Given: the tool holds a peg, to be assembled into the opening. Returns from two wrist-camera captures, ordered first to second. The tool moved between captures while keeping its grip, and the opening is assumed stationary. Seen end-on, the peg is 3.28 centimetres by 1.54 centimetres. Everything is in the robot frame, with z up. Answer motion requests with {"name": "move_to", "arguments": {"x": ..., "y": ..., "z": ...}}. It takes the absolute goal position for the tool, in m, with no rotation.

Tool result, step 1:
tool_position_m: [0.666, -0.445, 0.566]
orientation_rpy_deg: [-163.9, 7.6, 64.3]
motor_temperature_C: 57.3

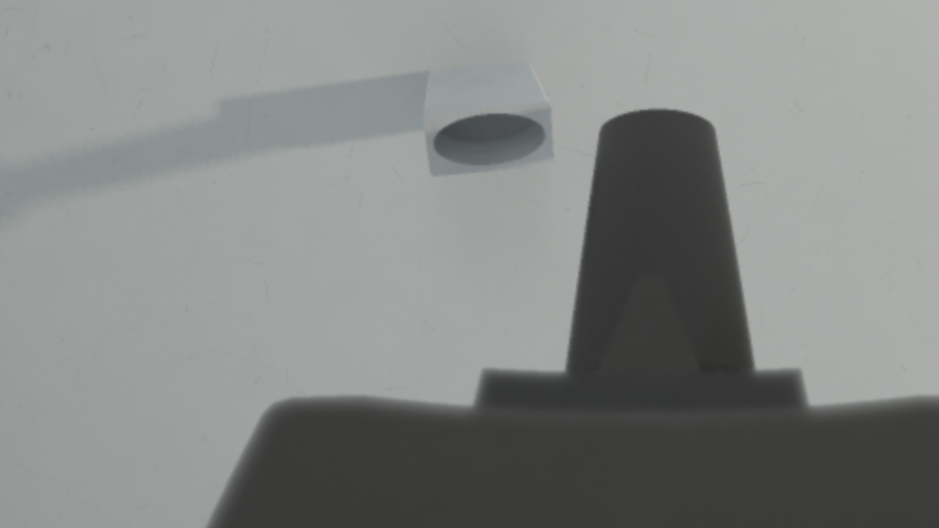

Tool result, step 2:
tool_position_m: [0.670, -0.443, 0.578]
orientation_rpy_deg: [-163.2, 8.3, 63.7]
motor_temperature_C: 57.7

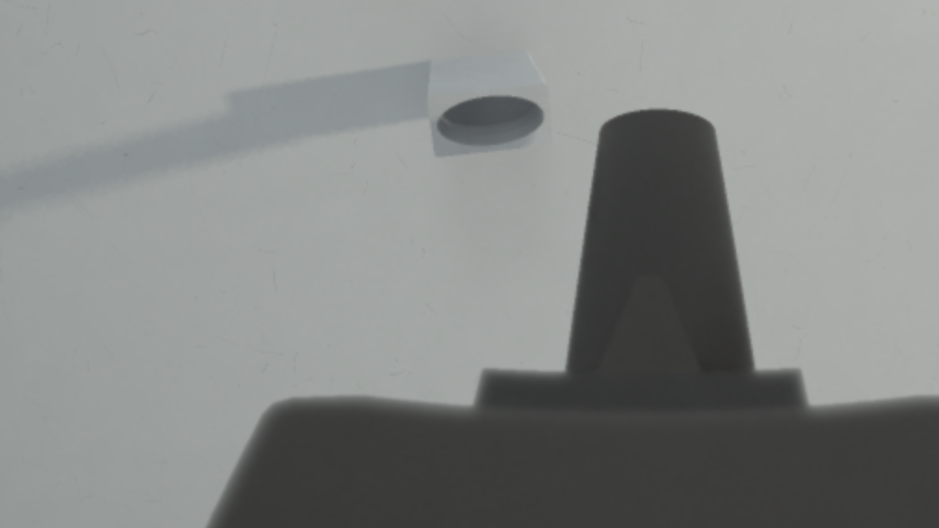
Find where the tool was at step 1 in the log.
[0.666, -0.445, 0.566]
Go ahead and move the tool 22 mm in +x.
{"name": "move_to", "arguments": {"x": 0.692, "y": -0.443, "z": 0.578}}
